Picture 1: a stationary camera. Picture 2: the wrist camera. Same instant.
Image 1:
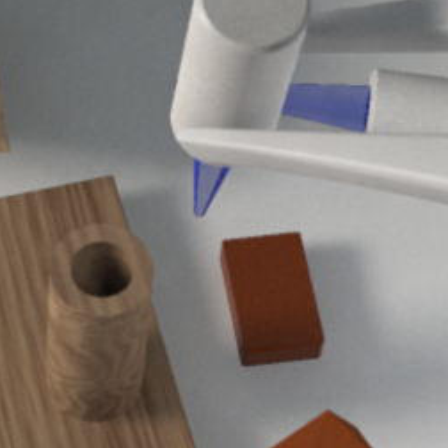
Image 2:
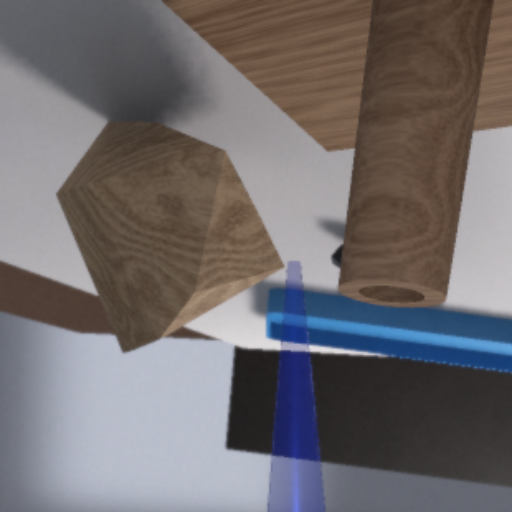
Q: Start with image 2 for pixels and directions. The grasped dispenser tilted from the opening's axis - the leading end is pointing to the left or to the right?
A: left
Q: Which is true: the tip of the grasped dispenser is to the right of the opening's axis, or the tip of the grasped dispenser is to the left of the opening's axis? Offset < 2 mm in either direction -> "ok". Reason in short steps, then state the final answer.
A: Leading end at (294, 262), opening at (391, 294)
Gap along the axis ≈ 0.3 mm
Pushed straight in, it lands at (294, 260)
Its miss has a component of 100.4 px to the left
Scale that way ≈ 5.33 px/mm
Offset = 100.4 / 5.33 = 18.8 mm
Answer: left
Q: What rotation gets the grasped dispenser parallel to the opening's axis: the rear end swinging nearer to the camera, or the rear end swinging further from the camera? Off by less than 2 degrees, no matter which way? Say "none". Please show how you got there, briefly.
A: If it were straight, the grasped dispenser would be seen about 76° from end-on
It's seen about 72° from end-on
Its rear end leans 76 - 72 = 4° nearer to the camera, so its leading end points further from the camera
Answer: further
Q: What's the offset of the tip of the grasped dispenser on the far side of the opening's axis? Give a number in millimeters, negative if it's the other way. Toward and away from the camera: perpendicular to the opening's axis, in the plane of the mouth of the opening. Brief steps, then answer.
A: Image 2: leading end at (294, 262), opening at (391, 294)
Image 1: leading end at (199, 212), opening at (101, 269)
Let g be the gap along the axis, d the offset away from image 2's camera, and s the offset to the right in image 2
s ≈ -18.8 mm
In image 2 it looks -3.4 mm out along the axis: 0.98 g + 0.21 d + 0.01 s = -3.4
In image 1 it looks 19.7 mm across the axis (right is positive): -0.98 d - 0.2 s = 19.7
Solving: g = 0.2 mm, d = -16.3 mm
Answer: -16.3
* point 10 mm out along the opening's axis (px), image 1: (103, 245)
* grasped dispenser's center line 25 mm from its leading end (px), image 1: (211, 165)
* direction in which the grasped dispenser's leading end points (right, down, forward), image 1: [-0.03, 0.47, 0.88]
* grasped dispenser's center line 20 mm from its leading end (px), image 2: (295, 381)
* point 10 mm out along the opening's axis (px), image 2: (384, 347)
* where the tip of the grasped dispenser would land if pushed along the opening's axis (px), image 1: (199, 213)
